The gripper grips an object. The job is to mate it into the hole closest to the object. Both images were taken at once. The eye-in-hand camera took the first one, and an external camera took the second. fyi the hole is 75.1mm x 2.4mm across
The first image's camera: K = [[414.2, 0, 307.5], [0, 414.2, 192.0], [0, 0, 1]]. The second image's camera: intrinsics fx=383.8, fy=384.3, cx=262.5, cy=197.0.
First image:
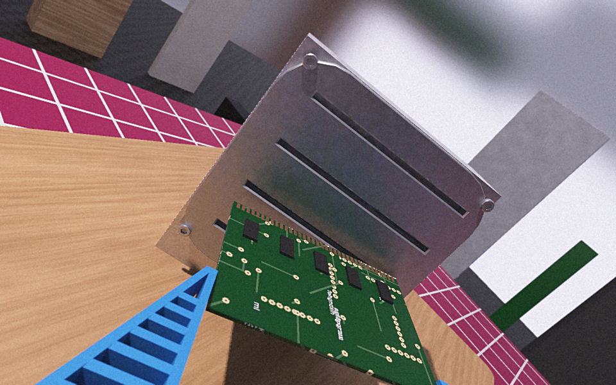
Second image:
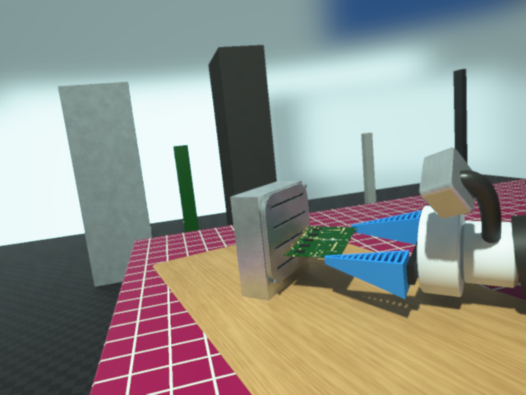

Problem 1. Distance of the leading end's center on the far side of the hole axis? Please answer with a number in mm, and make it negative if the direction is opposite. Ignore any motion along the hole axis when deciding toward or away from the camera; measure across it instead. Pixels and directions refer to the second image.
-0.6
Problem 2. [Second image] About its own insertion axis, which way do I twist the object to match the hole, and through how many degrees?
Clockwise, through 7.3 degrees.
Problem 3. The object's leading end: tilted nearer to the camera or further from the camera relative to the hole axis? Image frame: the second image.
Nearer
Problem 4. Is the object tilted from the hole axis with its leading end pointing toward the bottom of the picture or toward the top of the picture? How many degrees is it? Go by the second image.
1.6° down
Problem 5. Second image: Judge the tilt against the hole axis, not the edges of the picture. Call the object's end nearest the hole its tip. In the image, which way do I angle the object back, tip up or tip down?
Tip up
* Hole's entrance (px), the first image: [322, 236]
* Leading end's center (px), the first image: [318, 243]
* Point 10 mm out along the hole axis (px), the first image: [322, 249]
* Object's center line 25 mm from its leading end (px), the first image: [323, 283]
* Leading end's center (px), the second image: [296, 239]
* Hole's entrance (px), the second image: [292, 238]
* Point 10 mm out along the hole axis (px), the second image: [300, 238]
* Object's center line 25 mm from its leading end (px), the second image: [318, 240]
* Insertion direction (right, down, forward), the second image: [-0.85, 0.00, 0.53]
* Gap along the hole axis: 4.6 mm
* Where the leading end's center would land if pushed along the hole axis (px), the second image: [292, 239]
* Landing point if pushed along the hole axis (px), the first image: [318, 237]
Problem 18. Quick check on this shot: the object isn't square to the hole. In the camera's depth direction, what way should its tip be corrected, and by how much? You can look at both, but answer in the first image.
Away from the camera, 3.1°
